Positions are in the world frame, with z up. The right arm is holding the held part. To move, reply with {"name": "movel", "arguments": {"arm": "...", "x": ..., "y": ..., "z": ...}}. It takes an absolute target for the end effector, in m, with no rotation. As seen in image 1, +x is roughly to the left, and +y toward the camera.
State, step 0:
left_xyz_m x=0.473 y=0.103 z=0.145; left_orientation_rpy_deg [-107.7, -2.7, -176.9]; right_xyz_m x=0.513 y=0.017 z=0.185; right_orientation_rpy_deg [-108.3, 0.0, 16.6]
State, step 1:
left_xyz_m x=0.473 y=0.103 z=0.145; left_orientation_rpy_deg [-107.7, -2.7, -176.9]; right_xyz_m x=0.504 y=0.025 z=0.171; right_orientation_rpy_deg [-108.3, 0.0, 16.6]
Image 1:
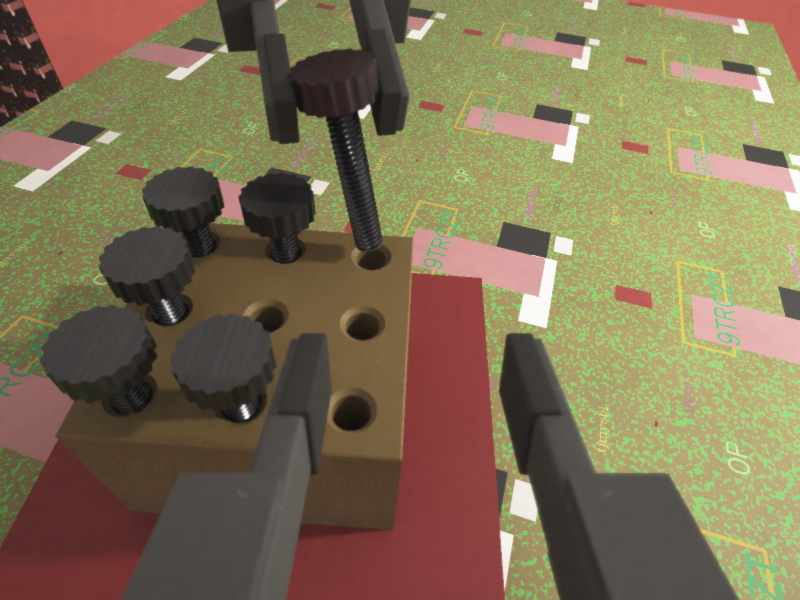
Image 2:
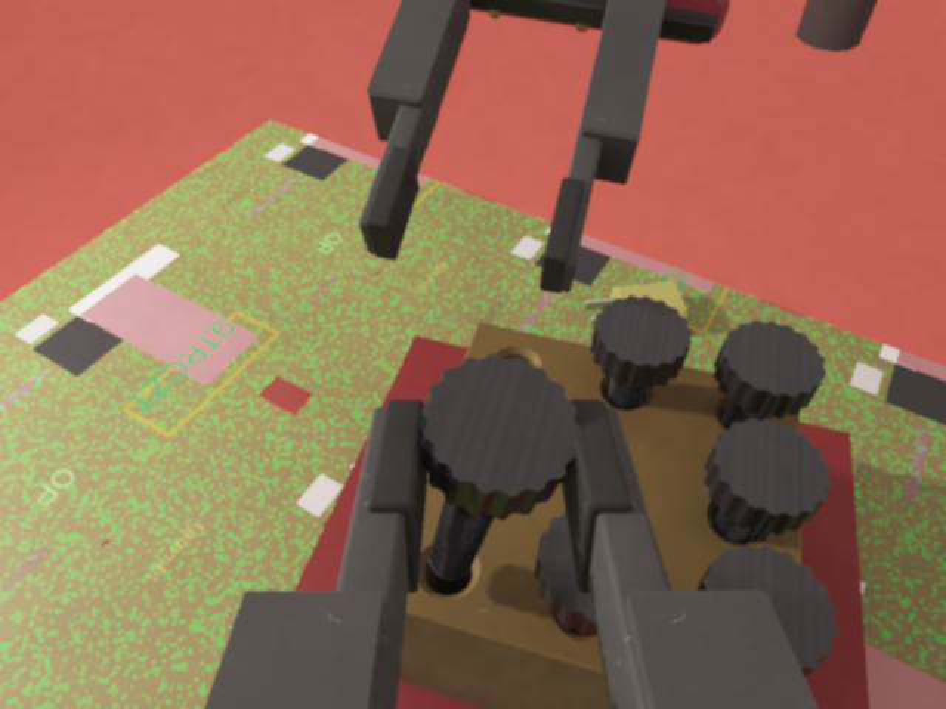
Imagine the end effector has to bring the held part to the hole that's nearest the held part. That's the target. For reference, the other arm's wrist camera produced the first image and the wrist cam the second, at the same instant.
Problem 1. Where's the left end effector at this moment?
x=0.473 y=0.103 z=0.145
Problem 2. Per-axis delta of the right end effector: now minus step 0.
x=-0.009 y=0.008 z=-0.014
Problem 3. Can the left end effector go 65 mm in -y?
{"name": "movel", "arguments": {"arm": "left", "x": 0.473, "y": 0.038, "z": 0.145}}
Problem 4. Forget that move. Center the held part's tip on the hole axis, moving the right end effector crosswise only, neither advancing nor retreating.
{"name": "movel", "arguments": {"arm": "right", "x": 0.503, "y": 0.025, "z": 0.171}}
